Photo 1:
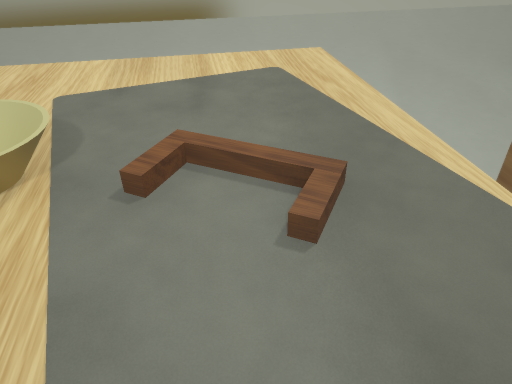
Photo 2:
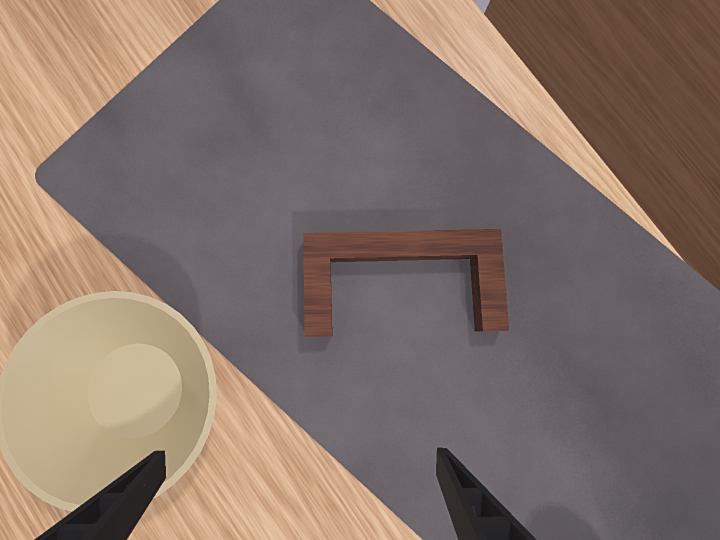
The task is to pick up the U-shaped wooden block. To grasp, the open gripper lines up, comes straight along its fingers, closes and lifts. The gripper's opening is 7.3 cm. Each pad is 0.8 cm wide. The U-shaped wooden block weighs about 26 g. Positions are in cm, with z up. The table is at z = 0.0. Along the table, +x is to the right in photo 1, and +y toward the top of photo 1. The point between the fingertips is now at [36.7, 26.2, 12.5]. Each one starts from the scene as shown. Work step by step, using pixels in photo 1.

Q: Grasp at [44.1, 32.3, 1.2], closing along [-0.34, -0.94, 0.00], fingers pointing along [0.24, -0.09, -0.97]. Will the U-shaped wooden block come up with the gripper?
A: Open fingertips: [220, 178] and [264, 125]
Their height above the table: 1.2 cm
Way in: clear.
The fingers overlap it by 0.3 cm from their tips.
Width at the pads: 1.5 cm
Once gripped, the pads press on it head-on.
Weight: about 26 g
Center of mass: [242, 169]
The pads can hold that.
Answer: Yes.

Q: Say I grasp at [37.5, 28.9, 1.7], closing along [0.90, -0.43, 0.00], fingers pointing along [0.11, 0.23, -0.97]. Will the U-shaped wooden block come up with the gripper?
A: Open fingertips: [72, 157] and [178, 186]
Their height above the table: 1.7 cm
Way in: clear.
Between the pads: nothing. They close 0.3 cm short of it.
Answer: No.
